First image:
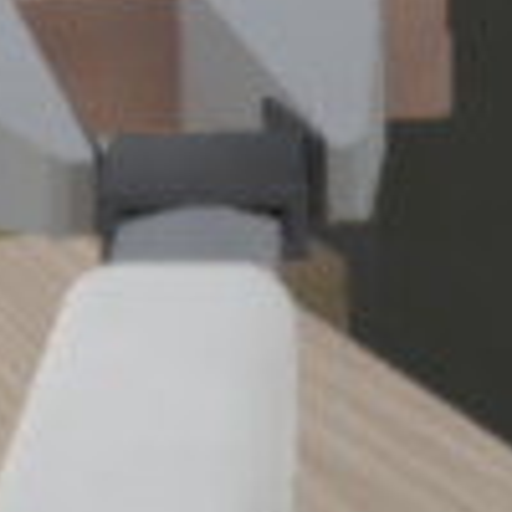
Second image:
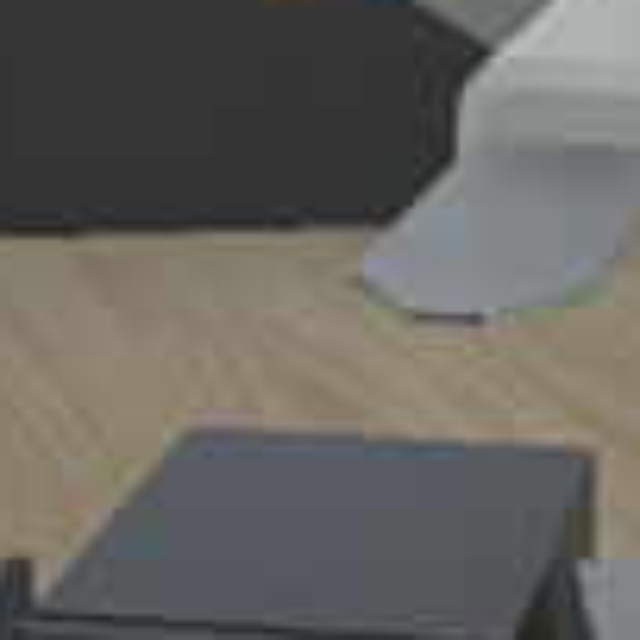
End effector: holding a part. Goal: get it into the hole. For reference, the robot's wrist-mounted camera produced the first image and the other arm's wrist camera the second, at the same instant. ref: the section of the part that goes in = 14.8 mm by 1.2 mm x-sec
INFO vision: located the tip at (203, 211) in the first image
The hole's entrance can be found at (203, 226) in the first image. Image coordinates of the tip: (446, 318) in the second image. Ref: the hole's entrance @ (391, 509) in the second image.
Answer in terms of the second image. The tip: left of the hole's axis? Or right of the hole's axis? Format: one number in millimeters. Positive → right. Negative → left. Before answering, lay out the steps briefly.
Tip at (446, 318), hole at (391, 509)
Gap along the axis ≈ 18.4 mm
Pushed straight in, it lands at (386, 406)
Its miss has a component of 5.1 px left
Scale that way ≈ 18.71 px/mm
Offset = 5.1 / 18.71 = 0.3 mm
Answer: -0.3

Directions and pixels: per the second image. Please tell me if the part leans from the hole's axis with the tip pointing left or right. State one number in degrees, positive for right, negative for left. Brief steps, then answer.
Tip at (446, 318)
50 mm back along its center line: (584, 145)
If it were straight, that would be at (562, 144)
The difference has a component of 22.1 px right
At about 13.7 px/mm, that's 22.1 / 13.7 = 1.6 mm
Its rear end leans asin(1.6 / 50) = 2° that way, so its tip points left
Answer: -2

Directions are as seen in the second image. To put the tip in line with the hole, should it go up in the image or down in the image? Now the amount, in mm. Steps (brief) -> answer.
Tip at (446, 318), hole at (391, 509)
Gap along the axis ≈ 18.4 mm
Pushed straight in, it lands at (386, 406)
Its miss has a component of 103.1 px up in the image
Scale that way ≈ 19.01 px/mm
Offset = 103.1 / 19.01 = 5.4 mm
Answer: down, 5.4 mm

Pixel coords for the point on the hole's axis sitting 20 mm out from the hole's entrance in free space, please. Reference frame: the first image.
(201, 271)

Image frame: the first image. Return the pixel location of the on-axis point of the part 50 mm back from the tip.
(177, 346)

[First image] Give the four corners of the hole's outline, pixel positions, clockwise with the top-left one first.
(124, 214), (282, 211), (282, 237), (124, 240)

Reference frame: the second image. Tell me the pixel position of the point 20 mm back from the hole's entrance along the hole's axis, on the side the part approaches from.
(455, 404)

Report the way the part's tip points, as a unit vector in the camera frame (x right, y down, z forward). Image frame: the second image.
[-0.23, 0.00, -0.97]

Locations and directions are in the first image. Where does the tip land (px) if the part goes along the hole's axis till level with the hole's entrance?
(204, 173)

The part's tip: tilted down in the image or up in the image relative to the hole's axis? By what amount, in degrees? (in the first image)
0°

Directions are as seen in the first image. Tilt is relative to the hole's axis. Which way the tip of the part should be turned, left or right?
It should be turned to the left.

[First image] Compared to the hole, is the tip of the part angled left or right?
Right.
